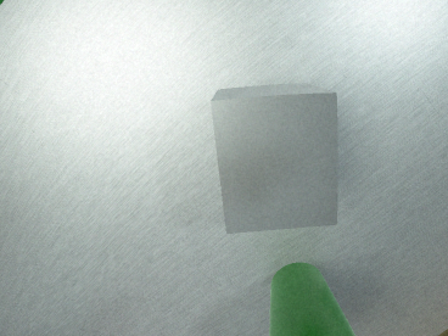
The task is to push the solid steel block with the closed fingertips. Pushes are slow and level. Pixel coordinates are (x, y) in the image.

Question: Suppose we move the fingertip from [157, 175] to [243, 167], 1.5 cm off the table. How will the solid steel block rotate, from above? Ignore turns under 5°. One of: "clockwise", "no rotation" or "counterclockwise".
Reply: counterclockwise
